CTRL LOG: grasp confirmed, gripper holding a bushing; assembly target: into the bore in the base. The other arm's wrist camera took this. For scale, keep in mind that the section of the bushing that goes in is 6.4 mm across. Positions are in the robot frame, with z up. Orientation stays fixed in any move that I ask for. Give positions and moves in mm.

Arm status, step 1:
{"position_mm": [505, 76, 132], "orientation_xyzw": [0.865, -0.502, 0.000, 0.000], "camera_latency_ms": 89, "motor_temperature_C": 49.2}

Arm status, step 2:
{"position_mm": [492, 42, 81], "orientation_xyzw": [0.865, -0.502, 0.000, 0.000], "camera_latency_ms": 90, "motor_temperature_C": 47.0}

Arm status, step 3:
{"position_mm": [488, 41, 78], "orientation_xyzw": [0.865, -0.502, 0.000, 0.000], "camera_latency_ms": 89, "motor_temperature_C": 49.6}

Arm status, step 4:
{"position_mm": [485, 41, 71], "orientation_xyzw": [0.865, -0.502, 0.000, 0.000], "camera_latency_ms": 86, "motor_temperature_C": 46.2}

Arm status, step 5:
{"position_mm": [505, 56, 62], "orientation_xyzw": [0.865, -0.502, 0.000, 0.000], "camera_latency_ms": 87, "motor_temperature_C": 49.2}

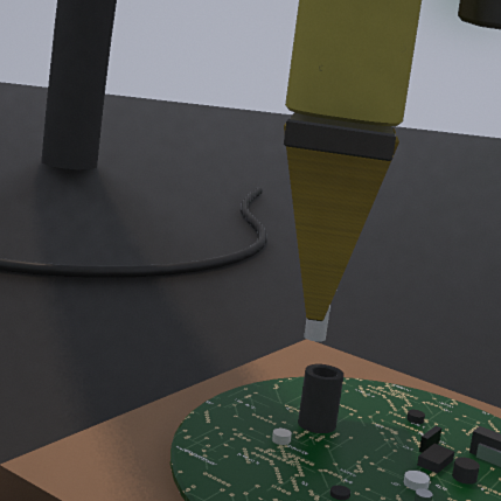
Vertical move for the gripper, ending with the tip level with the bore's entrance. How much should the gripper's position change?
[0, 0, -11]
